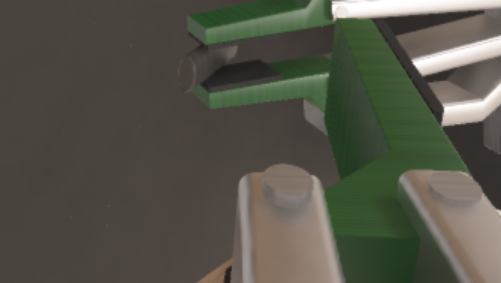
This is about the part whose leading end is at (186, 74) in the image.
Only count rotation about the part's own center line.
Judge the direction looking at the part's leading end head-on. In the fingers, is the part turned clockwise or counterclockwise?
clockwise
